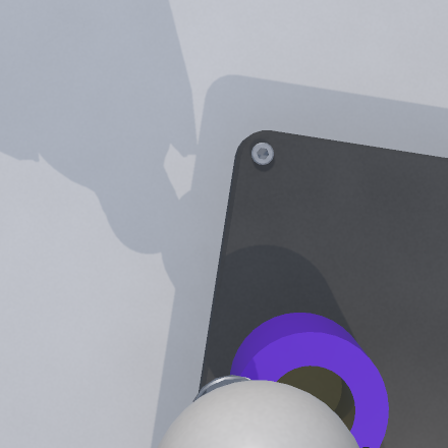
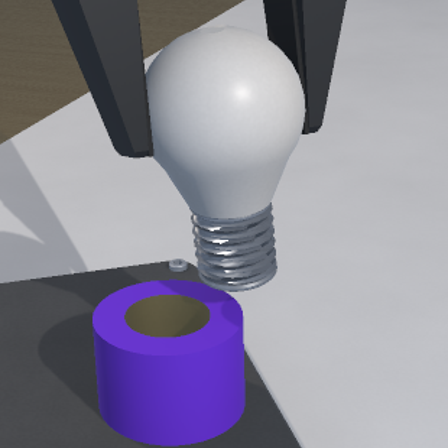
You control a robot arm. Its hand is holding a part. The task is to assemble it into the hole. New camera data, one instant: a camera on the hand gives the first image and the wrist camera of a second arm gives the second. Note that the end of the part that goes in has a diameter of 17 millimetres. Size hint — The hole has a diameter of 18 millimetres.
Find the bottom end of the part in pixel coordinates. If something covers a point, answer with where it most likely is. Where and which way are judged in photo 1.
[231, 418]
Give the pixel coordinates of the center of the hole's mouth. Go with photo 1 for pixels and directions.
[310, 411]
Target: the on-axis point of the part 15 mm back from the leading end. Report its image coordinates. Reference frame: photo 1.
[240, 445]
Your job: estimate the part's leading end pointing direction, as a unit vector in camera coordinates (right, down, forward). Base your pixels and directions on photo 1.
[-0.13, 0.01, 0.99]
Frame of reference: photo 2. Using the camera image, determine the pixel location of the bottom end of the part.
[237, 272]
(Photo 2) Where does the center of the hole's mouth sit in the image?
[167, 315]
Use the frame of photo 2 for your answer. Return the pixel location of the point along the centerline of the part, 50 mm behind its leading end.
[213, 45]
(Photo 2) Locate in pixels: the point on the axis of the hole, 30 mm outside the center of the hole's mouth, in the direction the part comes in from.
[160, 182]
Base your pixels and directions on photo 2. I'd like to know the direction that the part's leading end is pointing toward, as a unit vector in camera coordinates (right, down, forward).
[0.14, 0.92, 0.36]
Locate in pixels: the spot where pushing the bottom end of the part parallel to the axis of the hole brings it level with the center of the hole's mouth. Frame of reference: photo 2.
[238, 301]
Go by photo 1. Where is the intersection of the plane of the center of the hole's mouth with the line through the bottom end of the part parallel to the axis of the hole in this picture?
[230, 407]
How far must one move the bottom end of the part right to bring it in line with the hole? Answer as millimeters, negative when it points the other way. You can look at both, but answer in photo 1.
15.2
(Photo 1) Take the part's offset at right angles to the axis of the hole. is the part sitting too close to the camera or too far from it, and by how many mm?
too close to the camera, 4.6 mm
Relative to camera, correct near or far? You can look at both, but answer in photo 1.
Far
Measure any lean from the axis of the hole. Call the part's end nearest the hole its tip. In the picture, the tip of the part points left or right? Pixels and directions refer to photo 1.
left
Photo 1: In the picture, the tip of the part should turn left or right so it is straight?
right
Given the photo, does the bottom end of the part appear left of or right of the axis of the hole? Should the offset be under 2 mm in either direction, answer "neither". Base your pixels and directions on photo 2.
Right
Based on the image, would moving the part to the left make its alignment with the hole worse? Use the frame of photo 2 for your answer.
No
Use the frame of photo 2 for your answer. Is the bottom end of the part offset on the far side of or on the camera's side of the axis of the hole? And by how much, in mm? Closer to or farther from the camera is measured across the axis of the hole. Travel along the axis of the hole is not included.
Far side, 5.2 mm
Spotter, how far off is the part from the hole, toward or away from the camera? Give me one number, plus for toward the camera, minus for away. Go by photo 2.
-5.2 mm
